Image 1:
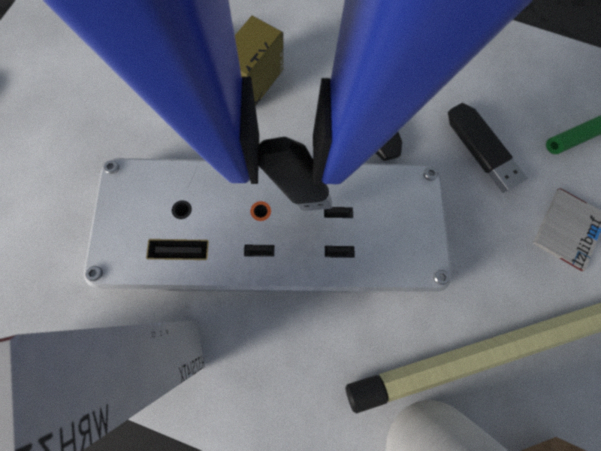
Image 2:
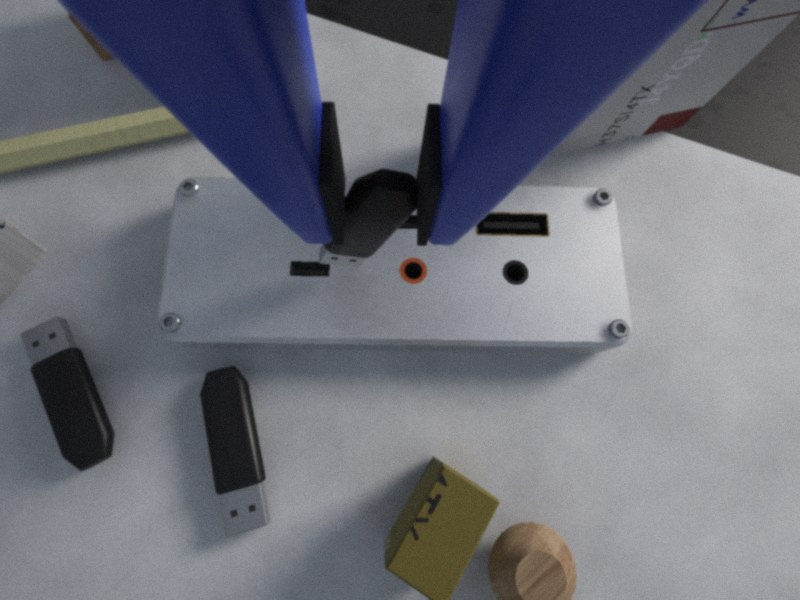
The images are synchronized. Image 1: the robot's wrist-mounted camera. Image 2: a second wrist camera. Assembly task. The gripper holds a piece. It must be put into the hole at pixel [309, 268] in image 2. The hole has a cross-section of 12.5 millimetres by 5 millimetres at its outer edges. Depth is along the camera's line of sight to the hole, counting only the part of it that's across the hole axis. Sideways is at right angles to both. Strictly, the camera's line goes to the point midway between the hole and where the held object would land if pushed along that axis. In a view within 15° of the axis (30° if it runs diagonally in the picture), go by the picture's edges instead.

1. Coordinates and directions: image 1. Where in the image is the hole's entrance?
[338, 212]
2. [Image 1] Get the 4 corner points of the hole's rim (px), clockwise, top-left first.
[323, 206], [353, 207], [353, 218], [323, 217]
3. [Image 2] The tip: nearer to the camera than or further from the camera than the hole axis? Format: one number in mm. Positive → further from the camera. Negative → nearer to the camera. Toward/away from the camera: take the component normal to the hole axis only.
-4
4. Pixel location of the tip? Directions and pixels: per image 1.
[316, 204]
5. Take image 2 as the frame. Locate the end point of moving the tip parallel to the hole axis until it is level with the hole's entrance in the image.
[342, 269]
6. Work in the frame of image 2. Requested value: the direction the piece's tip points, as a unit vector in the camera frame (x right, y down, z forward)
[-0.35, 0.23, 0.91]
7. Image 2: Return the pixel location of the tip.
[339, 258]
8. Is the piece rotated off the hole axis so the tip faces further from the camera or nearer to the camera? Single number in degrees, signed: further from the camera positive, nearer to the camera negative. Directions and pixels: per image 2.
7.6
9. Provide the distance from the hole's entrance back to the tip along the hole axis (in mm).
10 mm
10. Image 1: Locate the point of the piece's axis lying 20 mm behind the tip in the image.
[303, 185]
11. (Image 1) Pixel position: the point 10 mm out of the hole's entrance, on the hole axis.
[342, 204]
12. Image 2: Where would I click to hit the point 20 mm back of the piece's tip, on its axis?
[357, 233]
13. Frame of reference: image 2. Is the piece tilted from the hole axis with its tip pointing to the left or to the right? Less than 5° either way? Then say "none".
left
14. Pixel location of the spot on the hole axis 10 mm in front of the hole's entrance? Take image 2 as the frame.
[304, 257]
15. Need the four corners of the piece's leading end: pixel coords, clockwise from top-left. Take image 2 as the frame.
[319, 248], [359, 253], [358, 267], [318, 263]
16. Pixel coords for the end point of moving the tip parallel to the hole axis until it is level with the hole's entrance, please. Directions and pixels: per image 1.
[314, 212]
